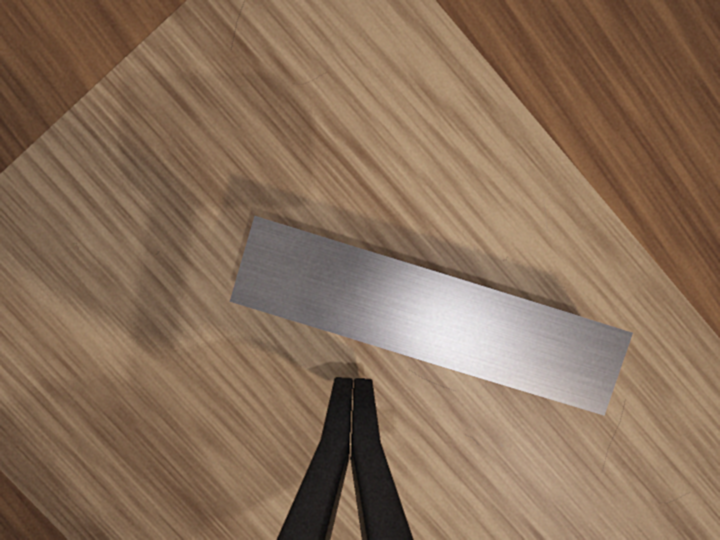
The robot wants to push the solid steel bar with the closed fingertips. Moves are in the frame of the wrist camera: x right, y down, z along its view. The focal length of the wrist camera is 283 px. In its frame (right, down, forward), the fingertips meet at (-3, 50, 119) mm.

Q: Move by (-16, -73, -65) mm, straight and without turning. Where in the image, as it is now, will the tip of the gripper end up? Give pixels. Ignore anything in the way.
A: (259, 151)

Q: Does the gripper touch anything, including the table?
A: No.

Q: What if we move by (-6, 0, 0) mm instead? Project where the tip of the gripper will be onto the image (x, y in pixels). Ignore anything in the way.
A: (338, 388)

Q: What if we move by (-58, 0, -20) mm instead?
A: (188, 412)

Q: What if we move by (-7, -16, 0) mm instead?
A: (335, 351)
